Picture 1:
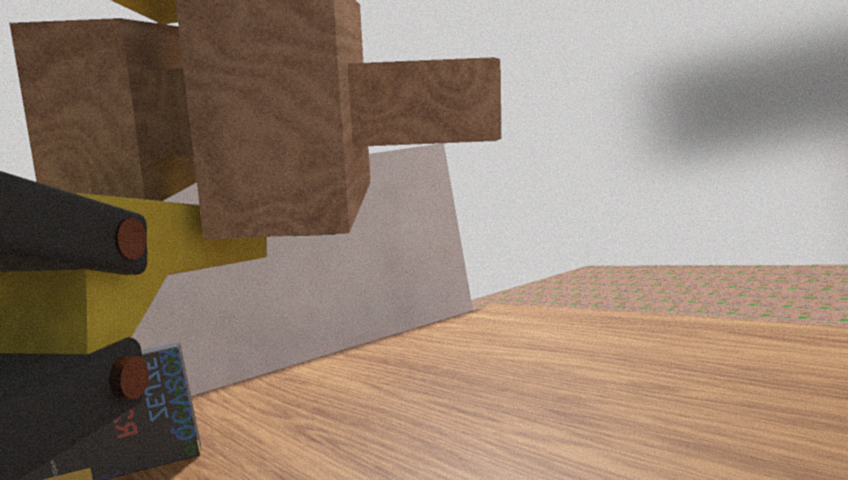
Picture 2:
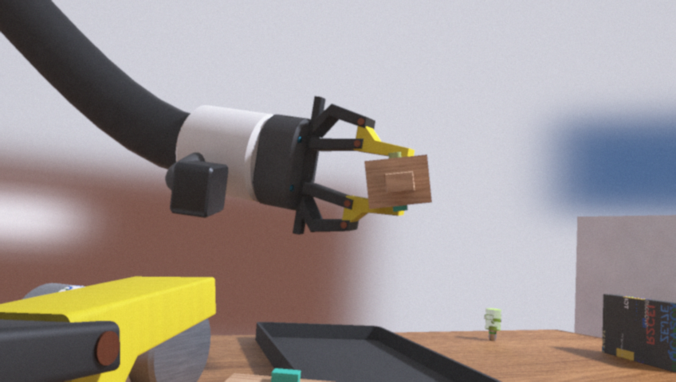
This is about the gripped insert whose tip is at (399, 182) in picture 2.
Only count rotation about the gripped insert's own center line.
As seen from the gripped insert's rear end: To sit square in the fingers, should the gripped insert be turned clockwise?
No
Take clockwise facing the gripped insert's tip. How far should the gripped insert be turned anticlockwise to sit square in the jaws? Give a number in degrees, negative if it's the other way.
-15
